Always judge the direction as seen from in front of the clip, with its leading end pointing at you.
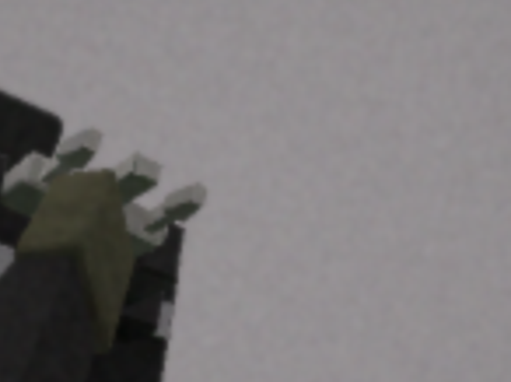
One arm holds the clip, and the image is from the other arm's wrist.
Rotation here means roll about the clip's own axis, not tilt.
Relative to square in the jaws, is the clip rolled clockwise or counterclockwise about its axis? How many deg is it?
clockwise, 4°
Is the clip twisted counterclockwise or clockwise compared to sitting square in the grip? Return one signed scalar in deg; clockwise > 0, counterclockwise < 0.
4
